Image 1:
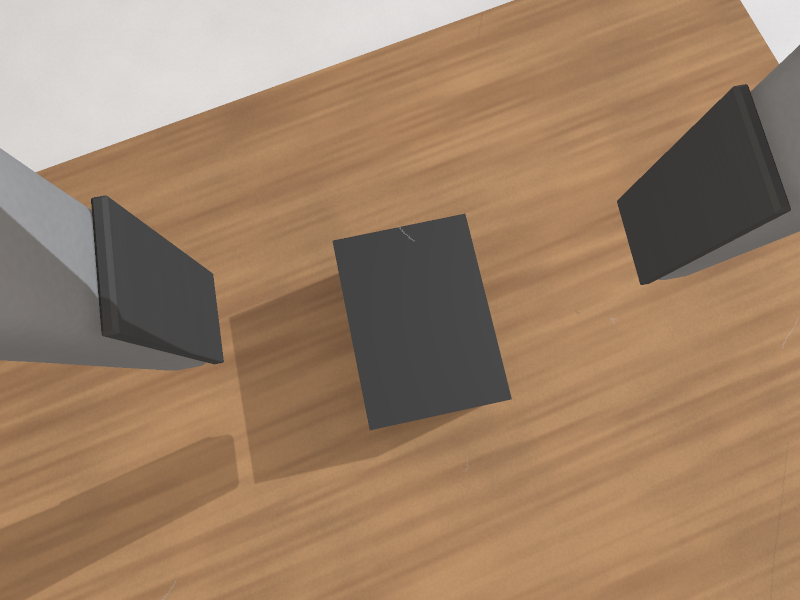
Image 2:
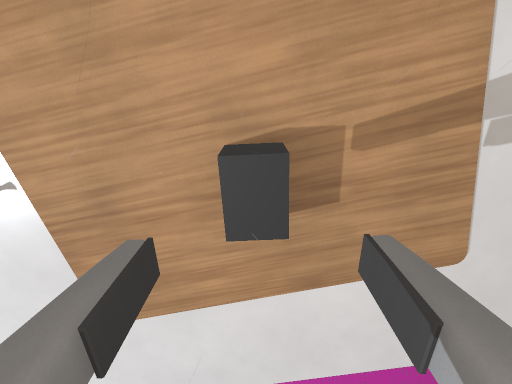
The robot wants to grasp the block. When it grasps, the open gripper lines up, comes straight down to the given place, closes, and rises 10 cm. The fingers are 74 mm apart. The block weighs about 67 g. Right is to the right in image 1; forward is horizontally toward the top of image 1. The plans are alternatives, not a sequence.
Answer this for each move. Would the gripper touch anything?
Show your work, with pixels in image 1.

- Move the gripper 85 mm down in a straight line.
Path of the gripper's tip: (425, 279) to (414, 340)
Height above the table: 91 mm to 6 mm
Nothing is in the way.
Answer: No

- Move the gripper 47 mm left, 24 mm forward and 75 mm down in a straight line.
Path of the gripper's tip: (425, 279) to (267, 261)
Height above the table: 91 mm to 16 mm
After 70 mm, a finger hits the block at (424, 266).
Answer: Yes

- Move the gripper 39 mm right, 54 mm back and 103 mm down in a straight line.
Path of the gripper's tip: (425, 279) to (527, 503)
Height above the table: 91 mm to -12 mm
After 109 mm, a finger hits the table at (409, 538).
Answer: Yes
